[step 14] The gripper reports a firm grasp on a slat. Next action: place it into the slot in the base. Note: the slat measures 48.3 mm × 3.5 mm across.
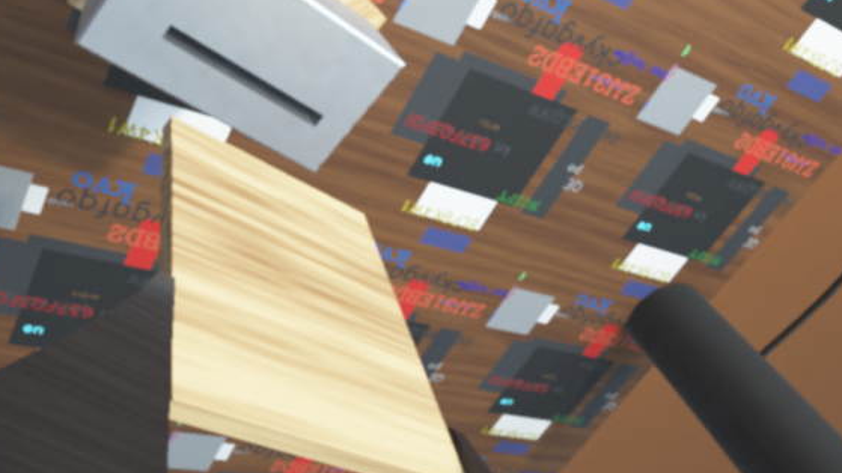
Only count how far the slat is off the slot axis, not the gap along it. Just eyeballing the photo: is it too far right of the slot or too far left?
It's too far left.

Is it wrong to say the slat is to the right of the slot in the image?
Yes

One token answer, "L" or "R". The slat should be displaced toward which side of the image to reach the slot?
R

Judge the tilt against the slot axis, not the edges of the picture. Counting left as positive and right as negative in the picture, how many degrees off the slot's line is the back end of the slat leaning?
2°

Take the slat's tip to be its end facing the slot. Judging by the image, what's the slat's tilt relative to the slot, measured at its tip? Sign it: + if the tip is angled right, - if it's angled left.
2°

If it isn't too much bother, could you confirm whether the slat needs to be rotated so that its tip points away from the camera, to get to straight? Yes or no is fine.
Yes

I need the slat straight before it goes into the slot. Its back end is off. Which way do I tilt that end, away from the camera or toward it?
Toward the camera.

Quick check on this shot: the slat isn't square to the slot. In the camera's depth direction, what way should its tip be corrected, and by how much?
Away from the camera, 2°
